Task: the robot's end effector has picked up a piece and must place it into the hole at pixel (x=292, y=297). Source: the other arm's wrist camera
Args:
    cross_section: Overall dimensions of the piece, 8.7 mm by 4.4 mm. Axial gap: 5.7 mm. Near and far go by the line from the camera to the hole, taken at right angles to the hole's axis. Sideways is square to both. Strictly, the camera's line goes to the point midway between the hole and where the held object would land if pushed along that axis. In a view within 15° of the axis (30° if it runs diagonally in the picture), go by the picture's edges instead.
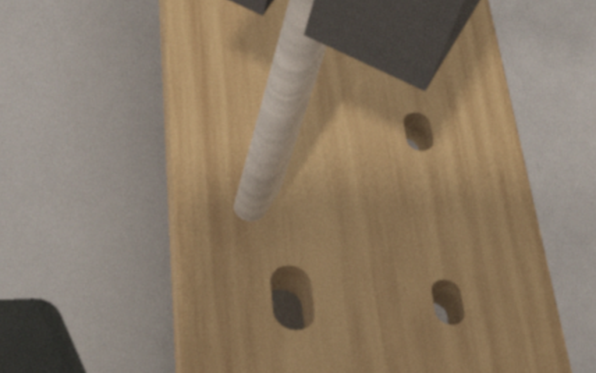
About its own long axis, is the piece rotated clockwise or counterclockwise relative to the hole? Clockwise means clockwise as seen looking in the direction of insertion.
Clockwise

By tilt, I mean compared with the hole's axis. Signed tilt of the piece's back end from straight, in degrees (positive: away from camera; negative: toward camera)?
-3°

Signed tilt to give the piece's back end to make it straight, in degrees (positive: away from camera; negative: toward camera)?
+3°

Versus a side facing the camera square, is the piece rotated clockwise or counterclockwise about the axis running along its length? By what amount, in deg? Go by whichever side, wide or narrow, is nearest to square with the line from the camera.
Clockwise, 14°

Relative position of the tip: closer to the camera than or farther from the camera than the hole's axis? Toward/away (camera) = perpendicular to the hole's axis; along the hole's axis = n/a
Farther

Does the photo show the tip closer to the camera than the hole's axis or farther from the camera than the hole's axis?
Farther

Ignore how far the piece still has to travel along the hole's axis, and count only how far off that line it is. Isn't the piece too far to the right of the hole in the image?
No

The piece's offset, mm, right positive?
-8.6 mm

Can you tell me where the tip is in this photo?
(257, 195)

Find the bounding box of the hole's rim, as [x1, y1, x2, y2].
[270, 265, 314, 329]

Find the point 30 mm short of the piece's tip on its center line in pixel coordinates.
(295, 68)

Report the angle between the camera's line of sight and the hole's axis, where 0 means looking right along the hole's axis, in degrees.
31°

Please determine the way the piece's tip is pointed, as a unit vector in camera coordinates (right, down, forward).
[0.02, 0.52, 0.85]

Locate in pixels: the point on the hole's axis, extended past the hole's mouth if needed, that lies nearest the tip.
(300, 276)

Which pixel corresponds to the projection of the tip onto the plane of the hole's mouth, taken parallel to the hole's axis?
(251, 217)

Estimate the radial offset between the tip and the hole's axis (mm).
13.4 mm
